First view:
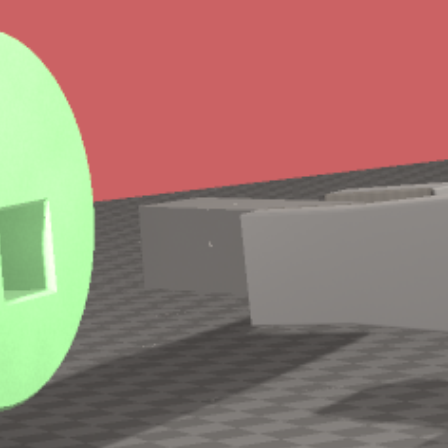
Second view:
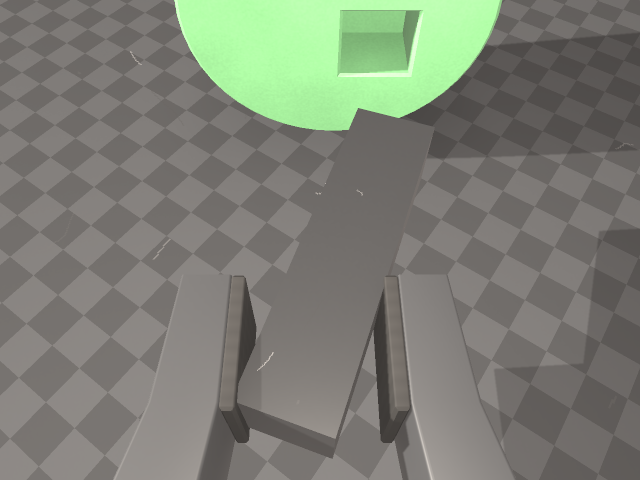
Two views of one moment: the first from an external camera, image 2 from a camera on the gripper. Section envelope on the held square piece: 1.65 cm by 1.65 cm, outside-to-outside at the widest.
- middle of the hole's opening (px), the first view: x=27, y=251
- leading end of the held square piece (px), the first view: x=172, y=242
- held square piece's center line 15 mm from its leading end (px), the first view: x=221, y=244
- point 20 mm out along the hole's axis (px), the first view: x=107, y=248
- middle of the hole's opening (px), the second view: x=377, y=45
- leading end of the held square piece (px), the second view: x=391, y=144
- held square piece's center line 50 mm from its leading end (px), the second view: x=316, y=347
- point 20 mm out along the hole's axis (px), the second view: x=383, y=99
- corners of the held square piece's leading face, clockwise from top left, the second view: x=358, y=107, x=434, y=127, x=421, y=177, x=353, y=159
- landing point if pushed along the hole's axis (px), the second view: x=380, y=42
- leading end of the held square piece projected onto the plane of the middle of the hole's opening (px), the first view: x=28, y=246
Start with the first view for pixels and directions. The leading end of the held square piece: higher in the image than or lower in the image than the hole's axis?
higher
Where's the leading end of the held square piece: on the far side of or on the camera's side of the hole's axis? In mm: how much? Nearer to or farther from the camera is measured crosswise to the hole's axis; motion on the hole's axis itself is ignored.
far side, 1 mm
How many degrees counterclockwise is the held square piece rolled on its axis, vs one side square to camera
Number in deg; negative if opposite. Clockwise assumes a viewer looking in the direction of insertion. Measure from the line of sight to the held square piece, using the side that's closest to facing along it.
9
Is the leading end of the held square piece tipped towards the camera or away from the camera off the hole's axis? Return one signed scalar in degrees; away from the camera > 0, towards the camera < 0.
19
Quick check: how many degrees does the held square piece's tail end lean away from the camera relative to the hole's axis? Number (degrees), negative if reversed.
-19
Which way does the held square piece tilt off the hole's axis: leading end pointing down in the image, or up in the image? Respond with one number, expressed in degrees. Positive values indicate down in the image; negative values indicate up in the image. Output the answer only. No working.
-3
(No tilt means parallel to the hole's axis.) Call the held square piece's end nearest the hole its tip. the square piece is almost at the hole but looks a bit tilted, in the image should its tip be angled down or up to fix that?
its tip should be angled down.
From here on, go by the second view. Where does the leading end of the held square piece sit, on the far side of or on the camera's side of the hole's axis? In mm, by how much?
camera's side, 1 mm
